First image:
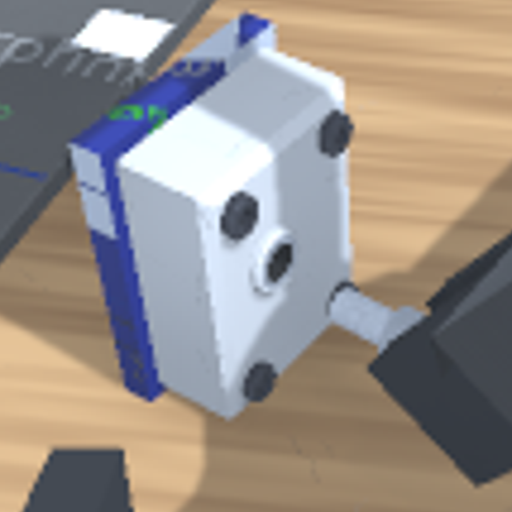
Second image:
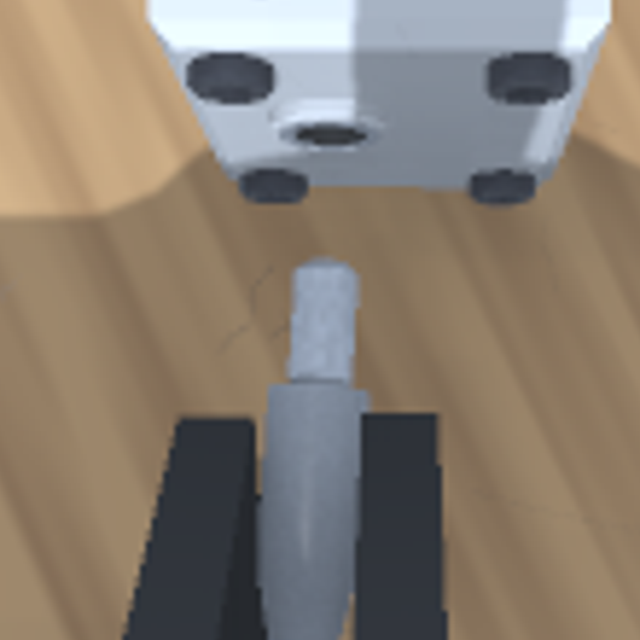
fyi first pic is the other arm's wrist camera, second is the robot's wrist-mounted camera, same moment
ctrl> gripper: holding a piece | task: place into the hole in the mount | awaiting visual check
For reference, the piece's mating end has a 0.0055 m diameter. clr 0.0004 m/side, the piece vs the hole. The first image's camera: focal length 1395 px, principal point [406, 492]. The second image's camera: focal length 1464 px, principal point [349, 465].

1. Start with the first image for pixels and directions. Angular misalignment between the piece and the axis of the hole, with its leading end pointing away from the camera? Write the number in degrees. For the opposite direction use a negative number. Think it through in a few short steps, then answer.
If it were straight, the piece would be seen about 63° from end-on
It's seen about 61° from end-on
Its rear end leans 63 - 61 = 2° nearer to the camera, so its leading end points further from the camera
Final answer: 2
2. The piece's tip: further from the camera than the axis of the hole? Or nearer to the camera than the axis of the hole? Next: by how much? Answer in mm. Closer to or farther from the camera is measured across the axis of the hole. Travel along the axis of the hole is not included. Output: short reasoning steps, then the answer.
The first image: leading end at [337, 303], hole at [280, 262]
The second image: leading end at [327, 264], hole at [329, 135]
Let g be the gap along the axis, d the offset away from the first image's camera, and s the offset downward in the first image
s ≈ 1.8 mm
In the first image it looks 10.1 mm out along the axis: 0.87 g + 0.49 d = 10.1
In the second image it looks 0.0 mm across the axis (right is positive): 0.69 d - 0.72 s = 0.0
Solving: g = 10.6 mm, d = 1.9 mm
Final answer: 1.9 mm further
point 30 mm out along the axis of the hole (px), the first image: [448, 342]
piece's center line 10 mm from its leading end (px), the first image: [390, 330]
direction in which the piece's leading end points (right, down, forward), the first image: [-0.80, -0.46, 0.39]
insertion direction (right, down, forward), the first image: [-0.83, -0.44, 0.35]
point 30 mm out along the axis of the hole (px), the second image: [324, 487]
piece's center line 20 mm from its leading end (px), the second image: [312, 494]
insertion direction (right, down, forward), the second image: [0.02, -1.00, 0.06]
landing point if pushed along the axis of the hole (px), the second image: [329, 144]
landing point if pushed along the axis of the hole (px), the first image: [280, 275]
